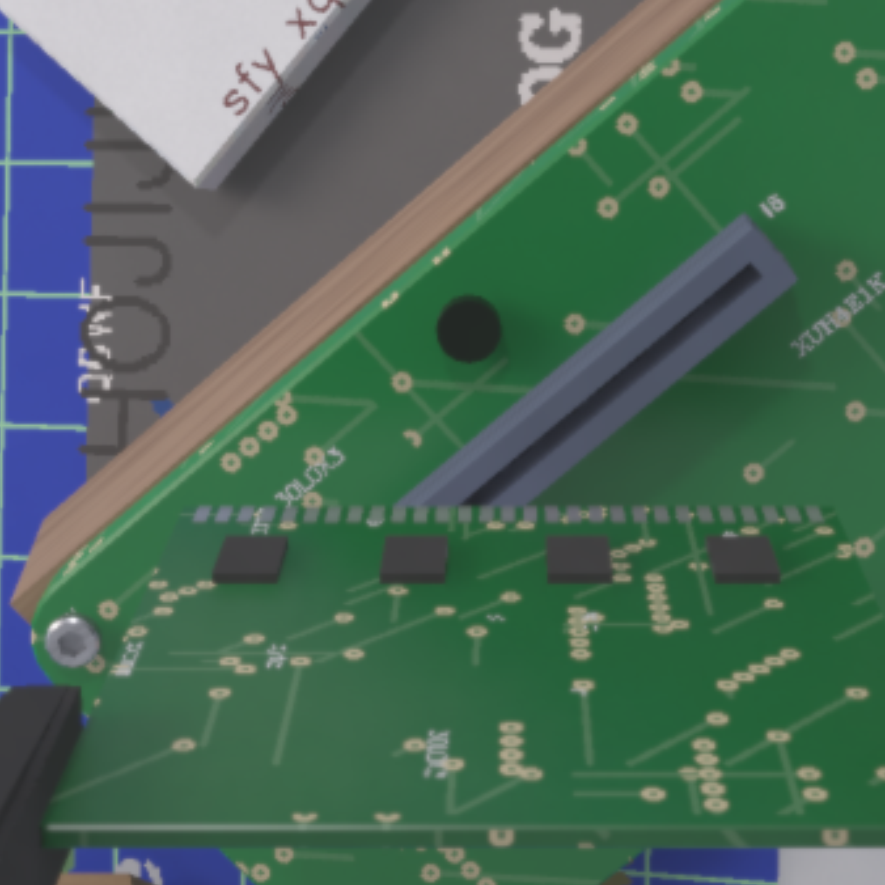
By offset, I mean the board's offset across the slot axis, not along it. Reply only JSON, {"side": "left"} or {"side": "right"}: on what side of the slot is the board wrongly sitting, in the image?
{"side": "left"}

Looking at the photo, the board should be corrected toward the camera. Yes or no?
Yes

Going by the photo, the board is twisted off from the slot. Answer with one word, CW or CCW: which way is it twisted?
CW
